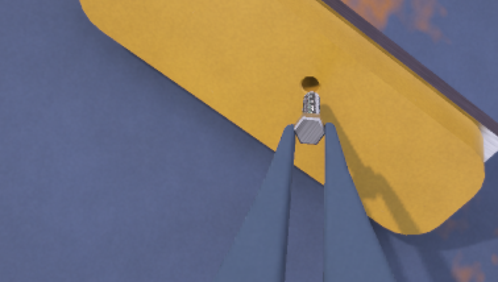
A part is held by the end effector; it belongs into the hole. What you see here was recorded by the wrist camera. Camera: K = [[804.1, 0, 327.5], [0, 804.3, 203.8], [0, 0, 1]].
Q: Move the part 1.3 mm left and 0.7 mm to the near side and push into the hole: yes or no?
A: No. Swing the part's tail end 5° left and 10° to the far side, pivoting on its leading end. Then make that move, and push it straight in.
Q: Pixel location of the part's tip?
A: (311, 99)
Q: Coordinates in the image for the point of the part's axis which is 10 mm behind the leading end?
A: (310, 115)
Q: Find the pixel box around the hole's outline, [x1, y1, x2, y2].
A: [301, 77, 319, 93]
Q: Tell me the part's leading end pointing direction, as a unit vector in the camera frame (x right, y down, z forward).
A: [0.01, -0.48, 0.88]
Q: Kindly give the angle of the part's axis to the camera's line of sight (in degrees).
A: 22
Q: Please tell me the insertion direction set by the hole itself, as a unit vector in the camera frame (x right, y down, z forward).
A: [0.14, -0.60, 0.79]
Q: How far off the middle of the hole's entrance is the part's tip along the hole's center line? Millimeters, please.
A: 4.4 mm
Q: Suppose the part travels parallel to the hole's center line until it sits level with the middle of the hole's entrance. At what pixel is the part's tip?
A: (314, 89)
